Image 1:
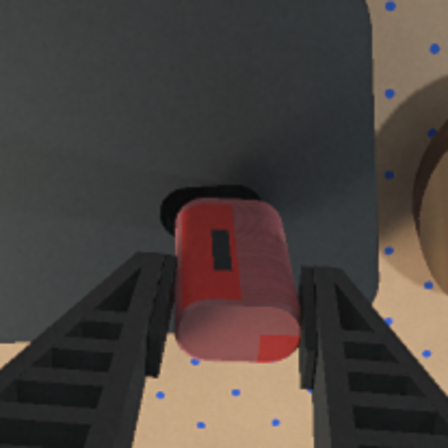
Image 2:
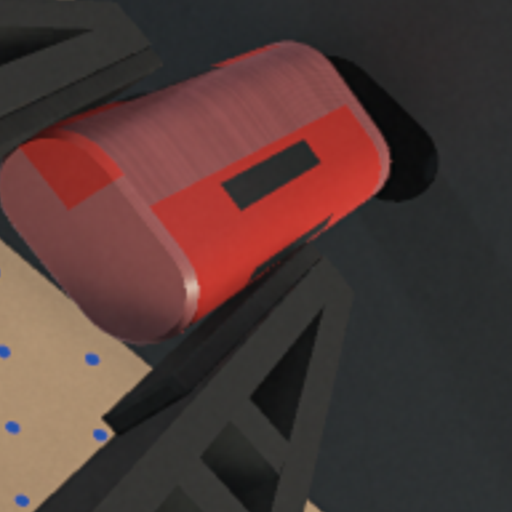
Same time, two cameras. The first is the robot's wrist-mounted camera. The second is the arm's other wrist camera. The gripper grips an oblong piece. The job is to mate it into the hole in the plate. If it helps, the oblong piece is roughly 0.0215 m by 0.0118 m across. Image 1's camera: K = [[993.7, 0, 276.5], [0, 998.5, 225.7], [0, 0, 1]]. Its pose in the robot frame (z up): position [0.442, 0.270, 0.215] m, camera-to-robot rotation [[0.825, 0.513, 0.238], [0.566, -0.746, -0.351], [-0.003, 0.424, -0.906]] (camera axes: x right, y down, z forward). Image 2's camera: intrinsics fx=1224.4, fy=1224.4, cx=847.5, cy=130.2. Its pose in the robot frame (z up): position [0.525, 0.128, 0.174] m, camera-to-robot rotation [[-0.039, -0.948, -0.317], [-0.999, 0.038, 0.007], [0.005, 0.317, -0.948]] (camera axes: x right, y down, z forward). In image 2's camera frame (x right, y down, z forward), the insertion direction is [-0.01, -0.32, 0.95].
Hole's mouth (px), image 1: [211, 213]
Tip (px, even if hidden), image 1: [229, 224]
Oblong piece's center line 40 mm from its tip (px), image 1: [238, 325]
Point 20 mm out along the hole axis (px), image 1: [205, 256]
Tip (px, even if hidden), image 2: [320, 122]
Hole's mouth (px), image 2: [361, 130]
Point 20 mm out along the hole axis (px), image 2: [294, 187]
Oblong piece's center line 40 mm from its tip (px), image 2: [113, 231]
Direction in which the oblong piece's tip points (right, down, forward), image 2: [0.05, -0.25, 0.97]
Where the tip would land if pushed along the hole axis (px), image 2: [339, 107]
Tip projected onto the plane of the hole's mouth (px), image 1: [230, 212]
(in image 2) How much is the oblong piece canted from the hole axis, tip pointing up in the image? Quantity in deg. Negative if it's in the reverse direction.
-4
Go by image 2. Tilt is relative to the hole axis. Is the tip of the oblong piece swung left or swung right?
It's swung right.
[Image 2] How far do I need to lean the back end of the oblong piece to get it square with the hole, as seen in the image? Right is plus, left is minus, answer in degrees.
3°
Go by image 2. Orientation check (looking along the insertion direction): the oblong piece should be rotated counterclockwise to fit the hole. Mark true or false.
True
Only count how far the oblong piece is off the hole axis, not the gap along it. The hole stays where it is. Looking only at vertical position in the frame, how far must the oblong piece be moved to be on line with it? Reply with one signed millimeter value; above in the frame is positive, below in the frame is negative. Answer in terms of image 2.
-3 mm
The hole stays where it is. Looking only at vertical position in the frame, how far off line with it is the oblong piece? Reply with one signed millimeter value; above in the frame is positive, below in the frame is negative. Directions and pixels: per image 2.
+3 mm
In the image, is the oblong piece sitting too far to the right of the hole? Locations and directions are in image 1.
Yes
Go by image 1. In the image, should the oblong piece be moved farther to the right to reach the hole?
No
